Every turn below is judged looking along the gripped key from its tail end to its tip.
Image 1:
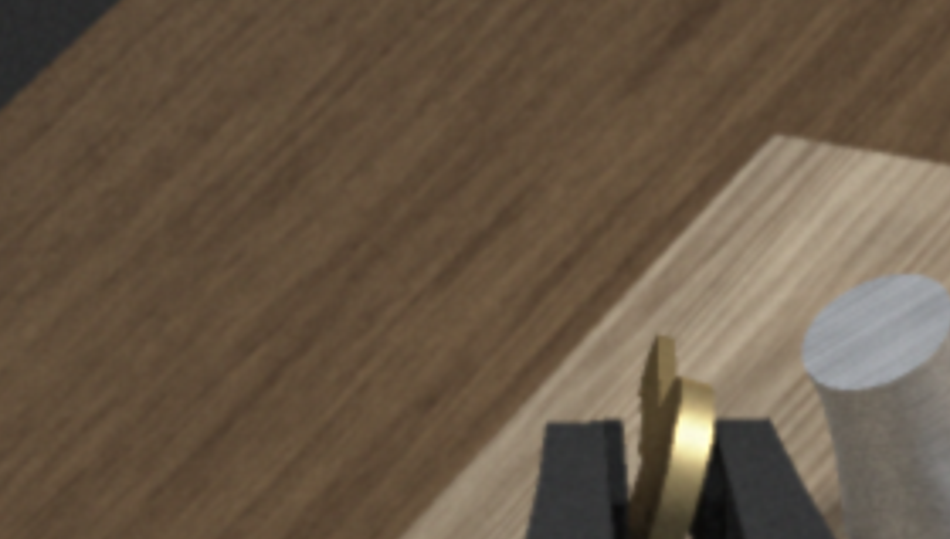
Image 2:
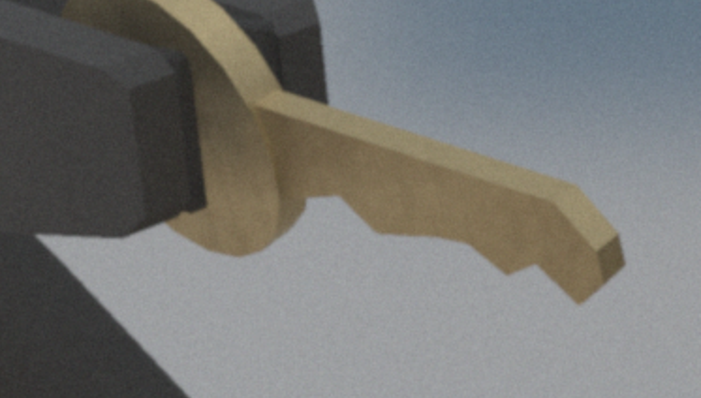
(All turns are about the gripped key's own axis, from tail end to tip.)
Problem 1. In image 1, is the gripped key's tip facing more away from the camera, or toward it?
away
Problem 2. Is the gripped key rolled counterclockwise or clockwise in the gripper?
clockwise
